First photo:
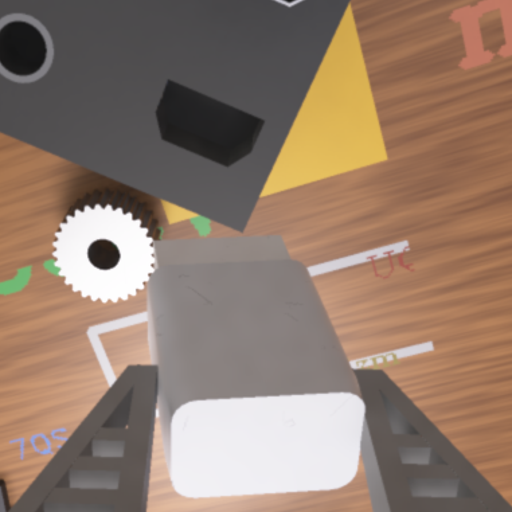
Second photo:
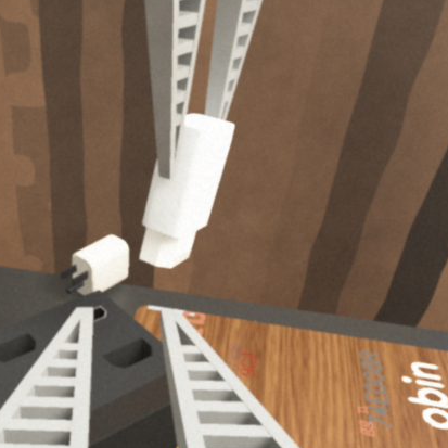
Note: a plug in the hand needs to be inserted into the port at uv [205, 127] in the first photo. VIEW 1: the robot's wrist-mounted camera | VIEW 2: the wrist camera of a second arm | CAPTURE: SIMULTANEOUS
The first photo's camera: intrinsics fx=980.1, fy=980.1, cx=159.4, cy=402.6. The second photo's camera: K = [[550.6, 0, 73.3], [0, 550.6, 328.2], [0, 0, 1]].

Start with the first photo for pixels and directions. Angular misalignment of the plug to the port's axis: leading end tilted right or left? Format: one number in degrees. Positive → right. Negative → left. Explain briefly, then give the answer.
Leading end at (216, 268)
50 mm back along its center line: (264, 439)
If it were straight, that would be at (191, 416)
The difference has a component of 78.0 px right
At about 7.45 px/mm, that's 78.0 / 7.45 = 10.5 mm
Its rear end leans asin(10.5 / 50) = 12° that way, so its leading end points left
Answer: -12
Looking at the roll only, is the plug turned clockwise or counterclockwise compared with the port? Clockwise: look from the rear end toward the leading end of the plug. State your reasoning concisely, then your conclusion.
Across its leading end, its midline runs from (153, 271) to (278, 265)
Matched to the port, that would run from (157, 250) to (272, 286)
So it's rolled about 21° counterclockwise
Answer: Counterclockwise
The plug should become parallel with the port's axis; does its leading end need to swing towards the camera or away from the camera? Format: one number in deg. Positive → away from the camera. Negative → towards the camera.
2
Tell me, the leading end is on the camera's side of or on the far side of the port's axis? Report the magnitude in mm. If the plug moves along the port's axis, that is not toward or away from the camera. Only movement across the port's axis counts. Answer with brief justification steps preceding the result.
The first photo: leading end at (216, 268), port at (205, 127)
The second photo: leading end at (166, 257), port at (130, 354)
Let g be the gap along the axis, d the offset away from the first photo's camera, and s the offset to the right in the first photo
s ≈ 8.0 mm
In the first photo it looks 22.6 mm out along the axis: 0.27 g + 0.96 d - 0.06 s = 22.6
In the second photo it looks 38.8 mm out along the axis: 0.75 g - 0.44 d + 0.5 s = 38.8
Solving: g = 51.9 mm, d = 9.4 mm
Answer: Far side, 9.4 mm
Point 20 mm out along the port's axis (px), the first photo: (198, 154)
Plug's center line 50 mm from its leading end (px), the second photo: (200, 126)
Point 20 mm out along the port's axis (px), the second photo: (132, 319)
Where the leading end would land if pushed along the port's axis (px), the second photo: (157, 355)
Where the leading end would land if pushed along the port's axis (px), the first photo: (231, 175)
